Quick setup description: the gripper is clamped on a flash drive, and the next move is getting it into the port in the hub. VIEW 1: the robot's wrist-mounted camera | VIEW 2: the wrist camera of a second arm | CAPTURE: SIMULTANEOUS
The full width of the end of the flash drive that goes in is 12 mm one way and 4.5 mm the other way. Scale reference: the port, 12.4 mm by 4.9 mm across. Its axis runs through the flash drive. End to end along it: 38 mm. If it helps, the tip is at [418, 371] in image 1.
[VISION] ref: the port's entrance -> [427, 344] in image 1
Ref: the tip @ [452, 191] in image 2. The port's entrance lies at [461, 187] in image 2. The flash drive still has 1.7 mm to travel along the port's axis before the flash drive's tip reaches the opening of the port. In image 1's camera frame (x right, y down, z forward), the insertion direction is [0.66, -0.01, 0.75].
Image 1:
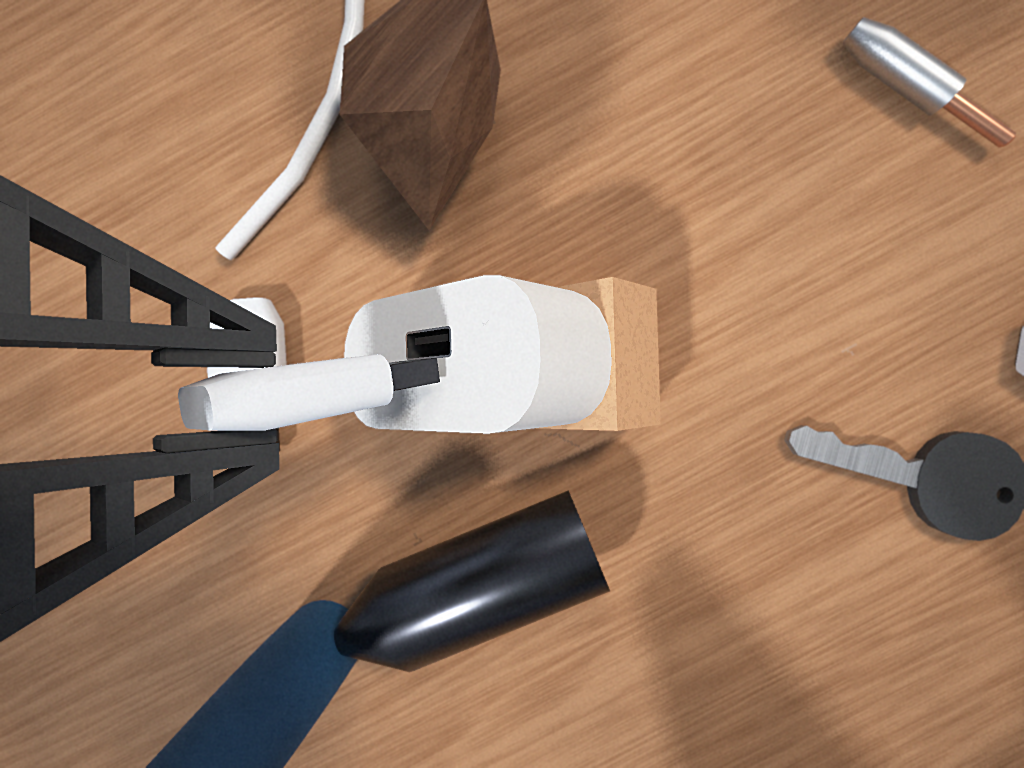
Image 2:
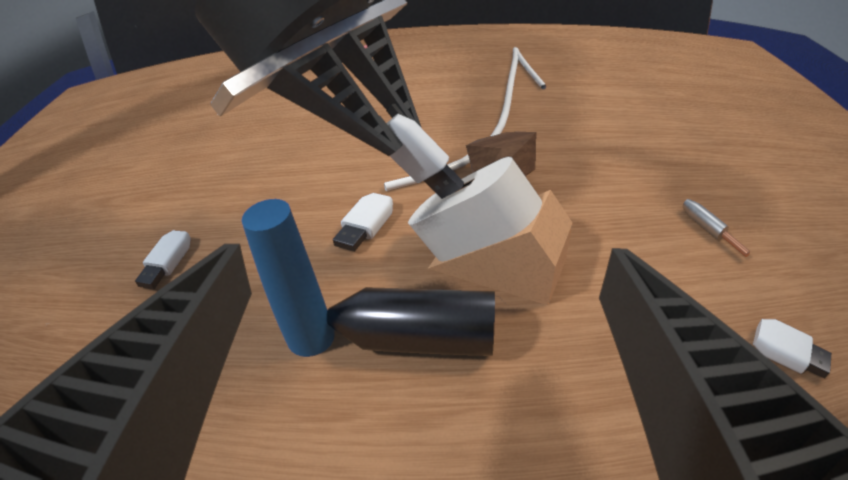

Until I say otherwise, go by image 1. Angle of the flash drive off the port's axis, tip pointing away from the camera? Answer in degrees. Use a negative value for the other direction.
0
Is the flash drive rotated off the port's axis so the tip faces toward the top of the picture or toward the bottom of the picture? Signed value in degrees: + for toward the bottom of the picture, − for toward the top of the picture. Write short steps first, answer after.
Tip at [418, 371]
30 mm back along its center line: [257, 397]
If it were straight, that would be at [256, 369]
The difference has a component of 28.4 px toward the bottom of the picture
At about 6.83 px/mm, that's 28.4 / 6.83 = 4.2 mm
Its rear end leans asin(4.2 / 30) = 8° that way, so its tip points toward the top of the picture
Answer: -8
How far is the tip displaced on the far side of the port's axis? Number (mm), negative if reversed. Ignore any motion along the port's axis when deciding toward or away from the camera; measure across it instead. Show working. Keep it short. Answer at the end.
Image 1: tip at [418, 371], port at [427, 344]
Image 2: tip at [452, 191], port at [461, 187]
Let g be the gap along the axis, d the offset away from image 1's camera, and s the offset downward in image 1
s ≈ 5.2 mm
In image 1 it looks 1.4 mm out along the axis: 0.77 g + 0.64 d - 0.02 s = 1.4
In image 2 it looks -3.9 mm across the axis (right is positive): -0.71 d - 0.7 s = -3.9
Solving: g = 1.6 mm, d = 0.4 mm
Answer: +0.4
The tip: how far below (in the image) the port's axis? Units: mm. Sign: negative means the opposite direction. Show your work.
Tip at [418, 371], port at [427, 344]
Gap along the axis ≈ 1.7 mm
Pushed straight in, it lands at [425, 371]
Its miss has a component of 27.5 px toward the bottom of the picture
Scale that way ≈ 5.28 px/mm
Offset = 27.5 / 5.28 = 5.2 mm
Answer: +5.2
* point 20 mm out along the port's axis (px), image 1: [331, 338]
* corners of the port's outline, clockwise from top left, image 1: [407, 334], [449, 328], [450, 354], [407, 358]
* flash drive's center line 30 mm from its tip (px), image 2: [401, 139]
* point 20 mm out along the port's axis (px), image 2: [432, 149]
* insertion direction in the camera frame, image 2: [0.61, 0.74, 0.27]
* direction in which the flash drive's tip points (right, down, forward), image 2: [0.68, 0.65, 0.34]
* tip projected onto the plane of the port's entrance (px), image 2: [455, 194]
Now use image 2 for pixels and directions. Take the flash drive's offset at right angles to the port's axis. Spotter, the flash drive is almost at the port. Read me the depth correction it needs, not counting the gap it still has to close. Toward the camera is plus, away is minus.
-3.5 mm
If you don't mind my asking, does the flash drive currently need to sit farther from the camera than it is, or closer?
farther
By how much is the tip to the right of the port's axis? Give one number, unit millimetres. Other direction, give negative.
-3.9
